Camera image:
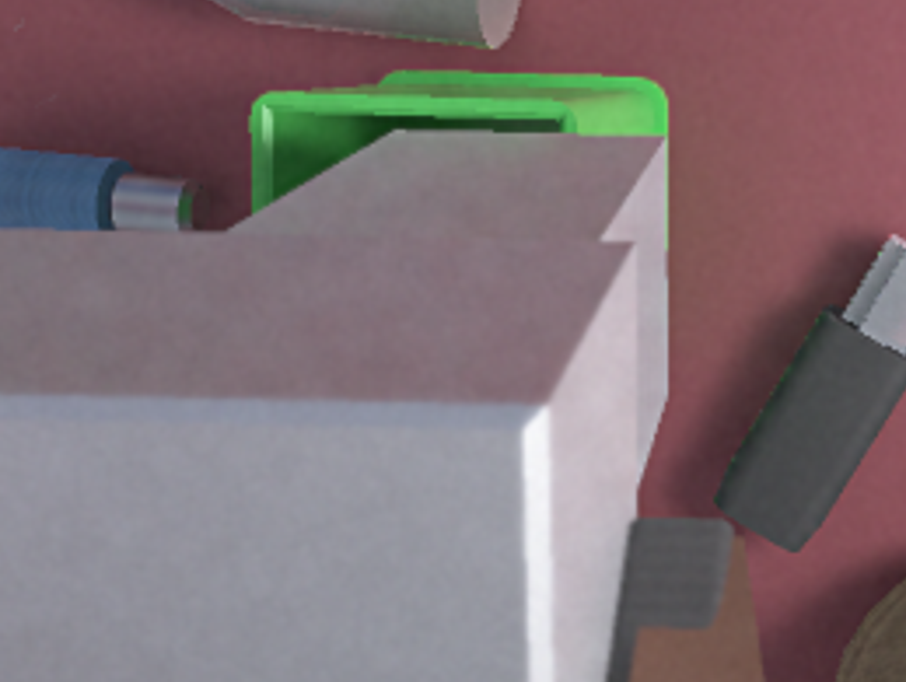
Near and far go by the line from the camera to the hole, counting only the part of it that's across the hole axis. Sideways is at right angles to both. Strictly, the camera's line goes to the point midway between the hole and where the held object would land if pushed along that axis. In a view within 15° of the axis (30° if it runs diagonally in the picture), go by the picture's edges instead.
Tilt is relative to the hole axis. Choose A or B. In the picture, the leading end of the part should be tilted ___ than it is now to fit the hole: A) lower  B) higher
A

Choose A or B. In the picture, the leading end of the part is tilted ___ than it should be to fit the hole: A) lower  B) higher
B

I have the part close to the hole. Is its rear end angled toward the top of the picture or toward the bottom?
Bottom

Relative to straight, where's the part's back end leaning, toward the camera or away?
It's leaning toward the camera.

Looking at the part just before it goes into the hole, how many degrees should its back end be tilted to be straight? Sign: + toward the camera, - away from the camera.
-2°

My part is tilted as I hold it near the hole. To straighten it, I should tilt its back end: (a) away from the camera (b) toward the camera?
a

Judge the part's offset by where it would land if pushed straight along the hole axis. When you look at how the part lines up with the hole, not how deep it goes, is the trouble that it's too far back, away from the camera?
No
